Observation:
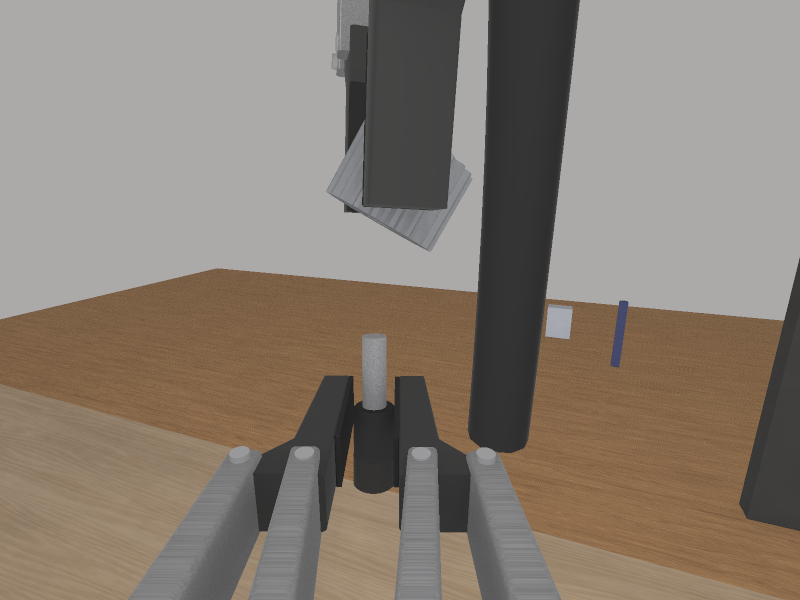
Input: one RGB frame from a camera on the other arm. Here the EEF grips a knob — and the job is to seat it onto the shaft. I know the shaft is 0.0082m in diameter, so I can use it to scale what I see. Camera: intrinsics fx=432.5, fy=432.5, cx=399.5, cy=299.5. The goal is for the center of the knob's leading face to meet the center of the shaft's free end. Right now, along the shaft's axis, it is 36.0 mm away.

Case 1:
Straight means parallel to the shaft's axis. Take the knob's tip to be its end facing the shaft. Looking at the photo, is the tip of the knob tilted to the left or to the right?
To the left.
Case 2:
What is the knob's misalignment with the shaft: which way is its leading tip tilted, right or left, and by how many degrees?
Left, 29 degrees
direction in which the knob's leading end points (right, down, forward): [-0.50, 0.86, 0.10]
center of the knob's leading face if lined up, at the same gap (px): [374, 227]
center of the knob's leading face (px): [379, 222]
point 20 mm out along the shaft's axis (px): [374, 276]
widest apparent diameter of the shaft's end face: 24 px
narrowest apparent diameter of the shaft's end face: 5 px
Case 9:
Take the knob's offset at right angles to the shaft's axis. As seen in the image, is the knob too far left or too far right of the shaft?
Too far right
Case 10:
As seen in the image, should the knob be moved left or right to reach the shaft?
Left
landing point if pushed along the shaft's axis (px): [378, 358]
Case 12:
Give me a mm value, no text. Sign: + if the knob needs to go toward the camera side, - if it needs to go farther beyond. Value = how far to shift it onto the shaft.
-29.7
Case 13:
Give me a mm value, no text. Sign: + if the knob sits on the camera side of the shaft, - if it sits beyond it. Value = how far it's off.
29.7
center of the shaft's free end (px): [374, 336]
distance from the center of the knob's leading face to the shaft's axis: 29.7 mm
